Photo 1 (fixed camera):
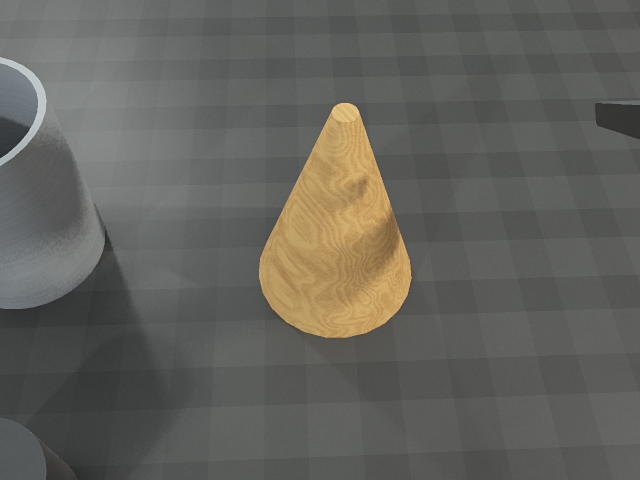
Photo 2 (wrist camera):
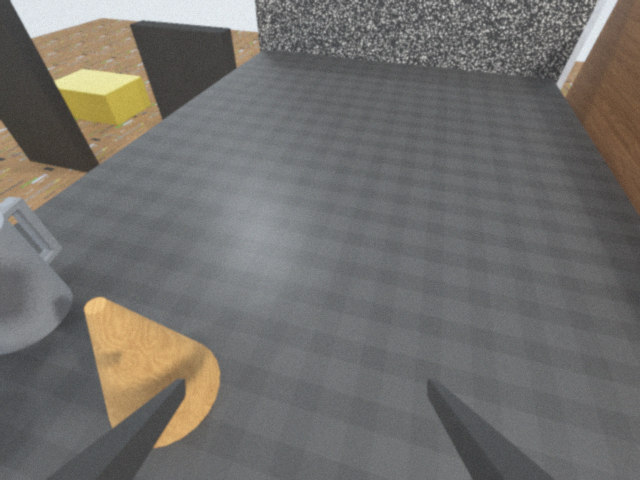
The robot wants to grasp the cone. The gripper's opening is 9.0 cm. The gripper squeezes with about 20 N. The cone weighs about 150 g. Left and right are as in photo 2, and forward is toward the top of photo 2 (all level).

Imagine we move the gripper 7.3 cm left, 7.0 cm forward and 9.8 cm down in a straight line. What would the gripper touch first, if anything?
The cone
